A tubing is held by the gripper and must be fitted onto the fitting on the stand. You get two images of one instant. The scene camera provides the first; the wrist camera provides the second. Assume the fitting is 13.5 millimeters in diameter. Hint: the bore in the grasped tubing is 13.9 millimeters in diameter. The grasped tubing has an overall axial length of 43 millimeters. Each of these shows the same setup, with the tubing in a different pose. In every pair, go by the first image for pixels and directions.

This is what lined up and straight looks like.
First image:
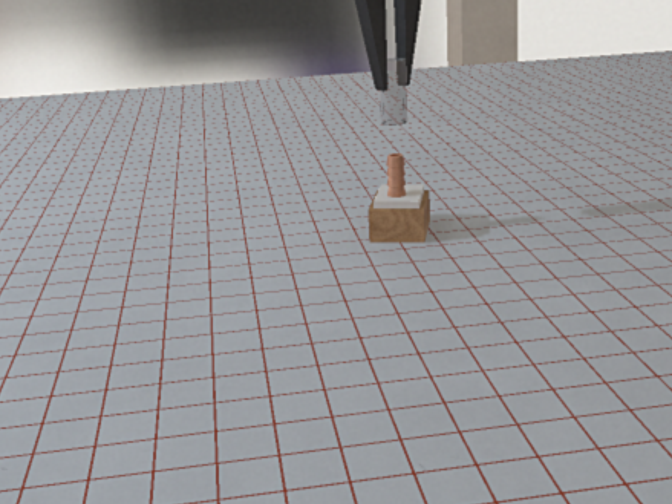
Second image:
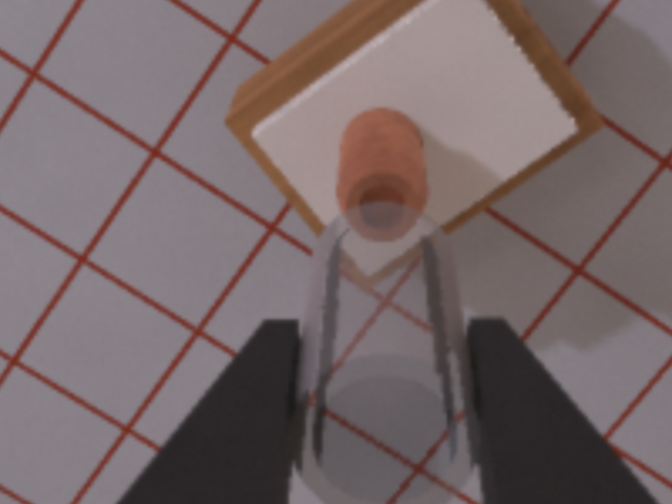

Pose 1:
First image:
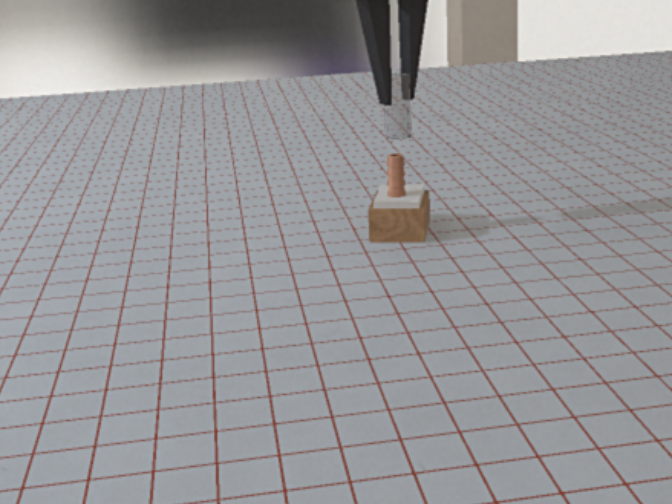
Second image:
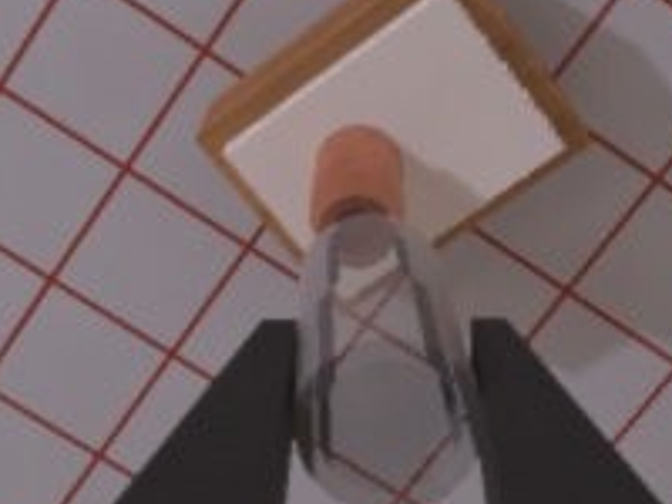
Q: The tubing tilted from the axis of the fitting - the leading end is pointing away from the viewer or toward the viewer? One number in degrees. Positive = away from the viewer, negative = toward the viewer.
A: -5
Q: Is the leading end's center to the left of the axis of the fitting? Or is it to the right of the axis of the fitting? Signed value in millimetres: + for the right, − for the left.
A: +2.8
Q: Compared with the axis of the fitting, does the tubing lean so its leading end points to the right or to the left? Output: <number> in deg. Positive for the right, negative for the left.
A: +1
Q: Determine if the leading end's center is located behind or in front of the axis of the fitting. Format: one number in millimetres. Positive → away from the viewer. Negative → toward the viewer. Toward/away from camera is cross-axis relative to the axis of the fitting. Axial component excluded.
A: +0.1
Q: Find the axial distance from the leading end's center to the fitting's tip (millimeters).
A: 12.5

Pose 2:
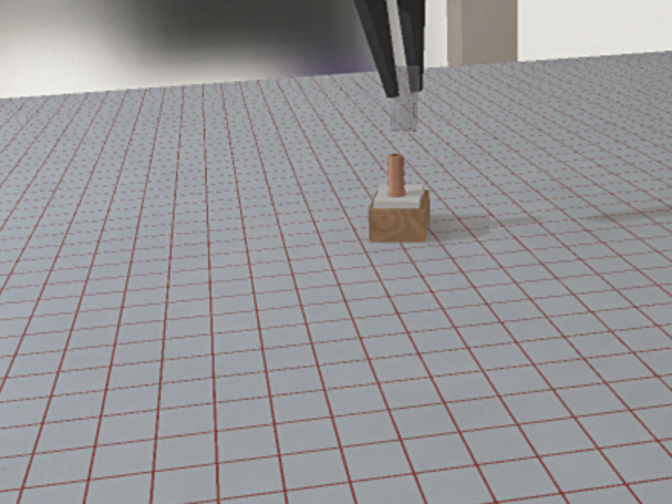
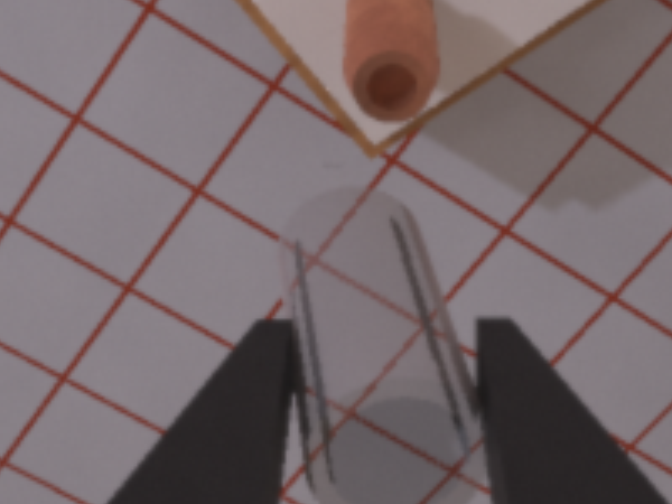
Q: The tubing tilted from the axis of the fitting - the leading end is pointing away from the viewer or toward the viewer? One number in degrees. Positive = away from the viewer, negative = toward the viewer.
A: -7
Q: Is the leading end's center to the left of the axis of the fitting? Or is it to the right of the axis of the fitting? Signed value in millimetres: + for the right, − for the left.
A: +6.2
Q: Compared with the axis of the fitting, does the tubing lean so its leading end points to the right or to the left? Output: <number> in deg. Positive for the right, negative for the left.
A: -3
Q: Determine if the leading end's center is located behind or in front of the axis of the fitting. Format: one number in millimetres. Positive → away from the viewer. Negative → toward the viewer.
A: -13.2
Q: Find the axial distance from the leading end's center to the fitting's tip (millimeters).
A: 19.9

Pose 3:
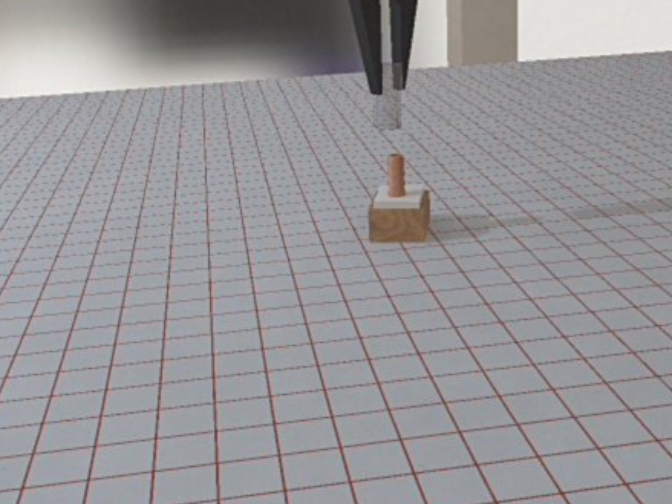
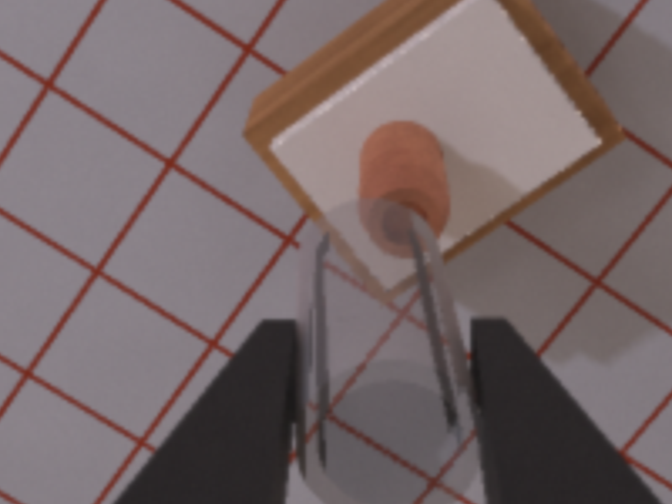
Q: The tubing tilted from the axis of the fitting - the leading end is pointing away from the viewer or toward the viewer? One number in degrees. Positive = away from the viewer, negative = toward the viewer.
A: -1
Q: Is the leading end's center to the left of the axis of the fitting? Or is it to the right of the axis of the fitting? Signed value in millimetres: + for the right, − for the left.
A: -4.8
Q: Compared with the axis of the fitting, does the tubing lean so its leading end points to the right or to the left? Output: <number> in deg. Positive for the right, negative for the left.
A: -3
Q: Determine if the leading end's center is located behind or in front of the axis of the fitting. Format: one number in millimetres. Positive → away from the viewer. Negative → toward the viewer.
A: -2.1
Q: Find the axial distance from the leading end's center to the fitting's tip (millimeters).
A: 20.3
